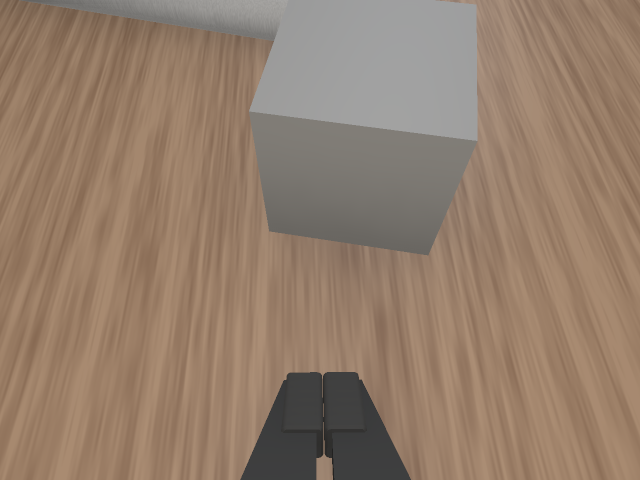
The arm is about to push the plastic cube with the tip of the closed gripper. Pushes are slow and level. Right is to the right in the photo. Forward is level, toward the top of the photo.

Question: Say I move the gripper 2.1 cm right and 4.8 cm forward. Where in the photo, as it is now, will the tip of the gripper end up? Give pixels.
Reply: (395, 214)

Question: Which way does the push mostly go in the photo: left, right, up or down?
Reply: up

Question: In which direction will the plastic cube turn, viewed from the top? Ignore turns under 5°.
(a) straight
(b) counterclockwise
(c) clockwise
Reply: b

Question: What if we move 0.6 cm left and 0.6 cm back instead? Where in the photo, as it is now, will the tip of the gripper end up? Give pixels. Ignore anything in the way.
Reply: (296, 413)

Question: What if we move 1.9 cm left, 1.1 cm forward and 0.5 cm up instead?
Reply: (240, 333)
